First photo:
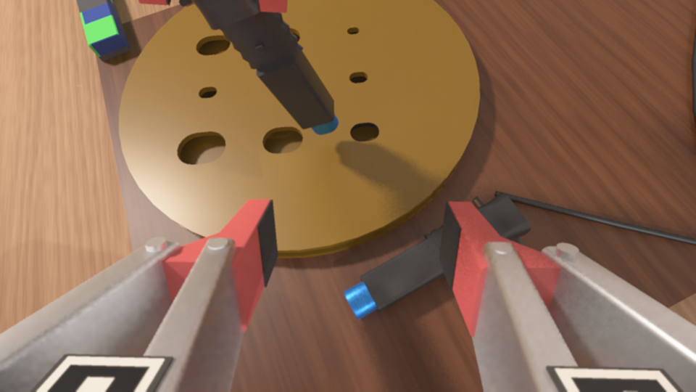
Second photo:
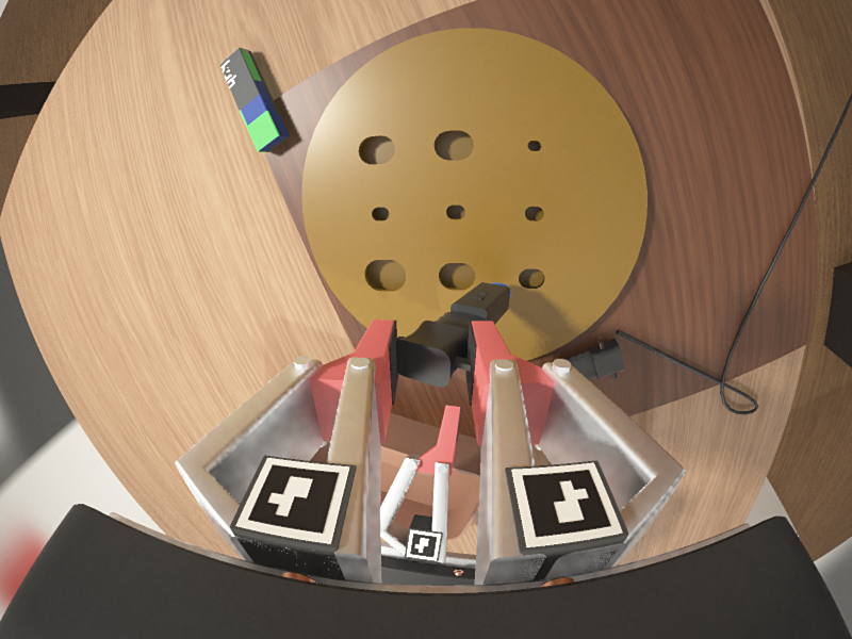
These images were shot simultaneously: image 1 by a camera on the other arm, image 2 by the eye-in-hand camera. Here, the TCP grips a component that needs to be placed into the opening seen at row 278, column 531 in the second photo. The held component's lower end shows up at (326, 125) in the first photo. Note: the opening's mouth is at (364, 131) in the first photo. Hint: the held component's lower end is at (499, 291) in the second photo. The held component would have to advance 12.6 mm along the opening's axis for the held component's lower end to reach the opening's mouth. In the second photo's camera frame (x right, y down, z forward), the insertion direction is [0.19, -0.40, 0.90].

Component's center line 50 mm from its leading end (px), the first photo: (265, 43)
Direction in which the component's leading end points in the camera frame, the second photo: [0.48, -0.34, 0.81]

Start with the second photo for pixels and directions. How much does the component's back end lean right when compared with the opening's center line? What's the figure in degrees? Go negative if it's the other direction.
-17

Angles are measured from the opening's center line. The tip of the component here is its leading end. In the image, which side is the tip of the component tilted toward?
Right
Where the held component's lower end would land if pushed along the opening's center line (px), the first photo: (329, 141)
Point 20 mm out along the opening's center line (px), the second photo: (535, 290)
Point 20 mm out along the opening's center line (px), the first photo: (363, 105)
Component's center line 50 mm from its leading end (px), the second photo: (461, 326)
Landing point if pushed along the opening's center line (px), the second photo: (499, 283)

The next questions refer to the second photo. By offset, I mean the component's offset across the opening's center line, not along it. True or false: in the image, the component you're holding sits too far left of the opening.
True

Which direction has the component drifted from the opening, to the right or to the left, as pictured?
It has drifted to the left.

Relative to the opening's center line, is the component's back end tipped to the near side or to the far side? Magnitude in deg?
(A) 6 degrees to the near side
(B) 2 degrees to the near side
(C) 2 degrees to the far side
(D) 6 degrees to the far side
A

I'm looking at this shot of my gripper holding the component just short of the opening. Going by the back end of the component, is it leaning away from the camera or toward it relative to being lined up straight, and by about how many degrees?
Toward the camera, 6°
